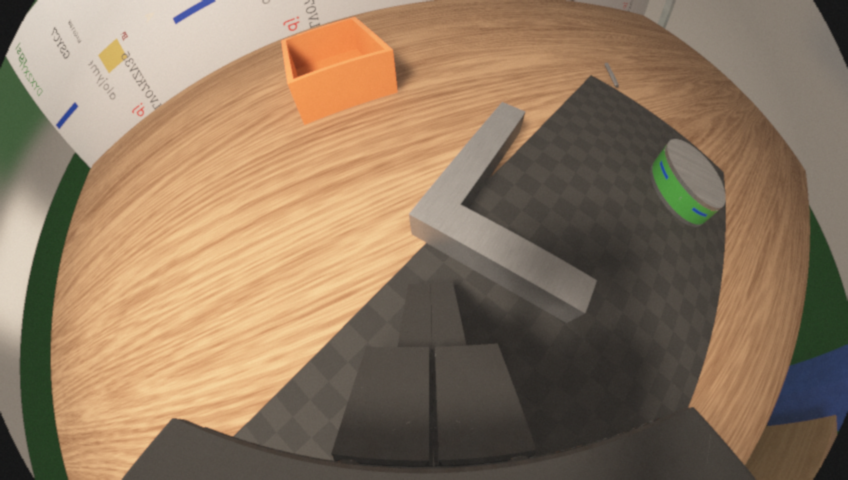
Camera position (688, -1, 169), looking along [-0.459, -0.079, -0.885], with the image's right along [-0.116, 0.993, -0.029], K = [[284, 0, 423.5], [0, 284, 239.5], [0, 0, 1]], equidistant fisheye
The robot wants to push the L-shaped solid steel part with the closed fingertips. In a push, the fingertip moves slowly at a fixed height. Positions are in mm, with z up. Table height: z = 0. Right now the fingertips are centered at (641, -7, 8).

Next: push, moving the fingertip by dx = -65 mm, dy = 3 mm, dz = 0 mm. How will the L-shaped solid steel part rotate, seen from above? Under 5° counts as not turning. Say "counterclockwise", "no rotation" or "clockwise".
clockwise

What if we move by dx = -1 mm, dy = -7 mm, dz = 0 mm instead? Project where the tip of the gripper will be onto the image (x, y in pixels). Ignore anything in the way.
(419, 294)

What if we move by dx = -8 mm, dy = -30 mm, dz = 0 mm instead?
(383, 278)

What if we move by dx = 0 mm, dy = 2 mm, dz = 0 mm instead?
(434, 296)
